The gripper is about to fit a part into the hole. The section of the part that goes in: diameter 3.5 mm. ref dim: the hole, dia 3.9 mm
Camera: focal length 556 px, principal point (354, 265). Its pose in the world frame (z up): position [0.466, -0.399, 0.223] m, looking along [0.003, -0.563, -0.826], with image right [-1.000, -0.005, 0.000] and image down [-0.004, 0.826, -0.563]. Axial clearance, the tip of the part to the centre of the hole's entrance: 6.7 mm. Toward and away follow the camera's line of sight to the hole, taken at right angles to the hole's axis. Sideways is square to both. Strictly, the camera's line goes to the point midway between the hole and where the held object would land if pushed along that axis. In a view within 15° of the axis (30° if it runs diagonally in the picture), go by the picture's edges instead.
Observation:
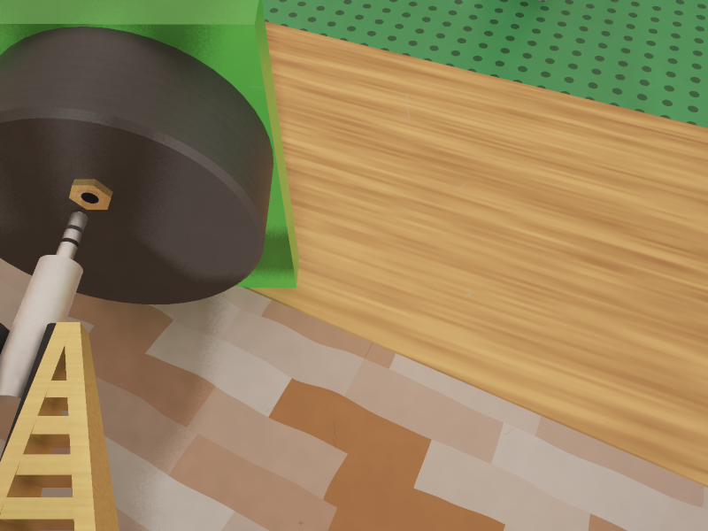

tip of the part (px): (80, 215)
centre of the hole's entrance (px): (90, 198)
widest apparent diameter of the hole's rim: 18 px
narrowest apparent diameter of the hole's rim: 10 px
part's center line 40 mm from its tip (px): (17, 382)
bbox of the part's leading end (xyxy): [74, 211, 86, 218]
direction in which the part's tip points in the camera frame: [0.01, -0.83, 0.56]
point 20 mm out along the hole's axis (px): (64, 268)
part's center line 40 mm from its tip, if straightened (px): (19, 382)
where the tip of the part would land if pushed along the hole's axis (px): (88, 192)
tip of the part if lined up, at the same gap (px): (82, 220)
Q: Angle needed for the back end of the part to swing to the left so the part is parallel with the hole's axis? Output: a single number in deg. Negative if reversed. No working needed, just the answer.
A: 0
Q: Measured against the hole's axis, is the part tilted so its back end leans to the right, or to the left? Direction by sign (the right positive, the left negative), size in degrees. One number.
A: 0
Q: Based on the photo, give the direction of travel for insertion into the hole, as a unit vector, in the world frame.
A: [0.00, -1.00, 0.00]
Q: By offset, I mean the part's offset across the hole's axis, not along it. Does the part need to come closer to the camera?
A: No.
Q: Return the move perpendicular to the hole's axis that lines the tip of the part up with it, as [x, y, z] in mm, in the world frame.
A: [0.4, 0.0, -1.8]
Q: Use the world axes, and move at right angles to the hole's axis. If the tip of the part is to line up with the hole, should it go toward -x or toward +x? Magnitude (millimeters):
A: +x, 0.4 mm
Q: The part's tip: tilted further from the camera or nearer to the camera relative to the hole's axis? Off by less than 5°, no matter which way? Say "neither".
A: neither
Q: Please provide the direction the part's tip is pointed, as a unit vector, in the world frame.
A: [-0.01, -1.00, 0.00]
